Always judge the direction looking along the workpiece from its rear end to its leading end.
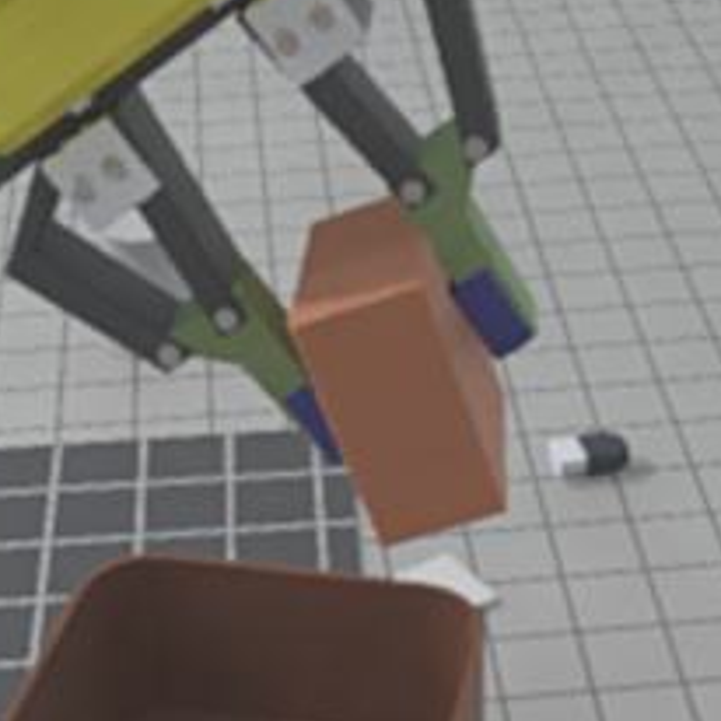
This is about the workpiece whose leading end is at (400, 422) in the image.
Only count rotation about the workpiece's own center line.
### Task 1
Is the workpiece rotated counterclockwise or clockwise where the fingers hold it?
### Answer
Counterclockwise
